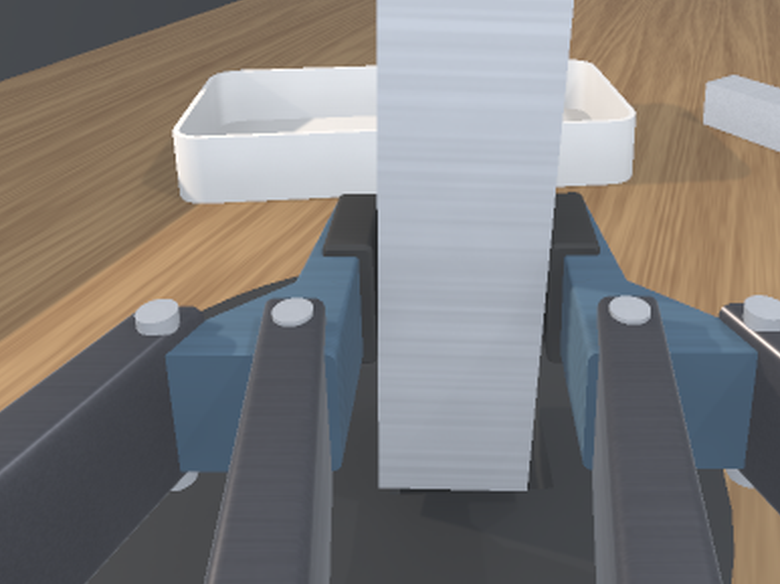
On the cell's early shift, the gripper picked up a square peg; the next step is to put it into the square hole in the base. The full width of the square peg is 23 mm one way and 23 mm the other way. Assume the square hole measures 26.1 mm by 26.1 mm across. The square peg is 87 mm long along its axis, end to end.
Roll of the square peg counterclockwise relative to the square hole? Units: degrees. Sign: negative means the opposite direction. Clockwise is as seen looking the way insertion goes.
-2
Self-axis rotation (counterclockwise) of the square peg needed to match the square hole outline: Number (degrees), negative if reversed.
2
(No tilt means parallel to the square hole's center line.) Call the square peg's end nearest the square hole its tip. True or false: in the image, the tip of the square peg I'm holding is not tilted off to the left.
False
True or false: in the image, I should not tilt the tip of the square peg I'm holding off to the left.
True
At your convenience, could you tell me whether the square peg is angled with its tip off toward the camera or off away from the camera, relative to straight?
Away
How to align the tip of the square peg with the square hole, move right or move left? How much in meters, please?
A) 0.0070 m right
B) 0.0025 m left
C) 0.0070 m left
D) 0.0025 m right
D
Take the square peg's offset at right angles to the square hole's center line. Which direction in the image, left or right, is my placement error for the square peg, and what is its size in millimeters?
Left, 2.5 mm
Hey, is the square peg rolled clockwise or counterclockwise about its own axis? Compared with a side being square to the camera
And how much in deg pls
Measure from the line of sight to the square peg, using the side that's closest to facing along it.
Counterclockwise, 2°
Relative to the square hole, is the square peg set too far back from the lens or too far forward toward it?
Too far forward toward the lens, 4.3 mm.
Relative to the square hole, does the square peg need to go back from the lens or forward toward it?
Back from the lens, 4.3 mm.
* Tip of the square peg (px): x=453, y=427
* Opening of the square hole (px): x=468, y=429
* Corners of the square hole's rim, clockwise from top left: x=396, y=380, x=532, y=375, x=554, y=488, x=390, y=494
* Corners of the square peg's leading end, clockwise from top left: x=391, y=374, x=516, y=377, x=527, y=491, x=378, y=487
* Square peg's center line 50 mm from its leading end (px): x=464, y=169
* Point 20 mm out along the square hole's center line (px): x=467, y=331
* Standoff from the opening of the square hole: 0.0043 m
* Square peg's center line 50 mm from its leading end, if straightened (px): x=451, y=154
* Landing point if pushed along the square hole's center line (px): x=453, y=448
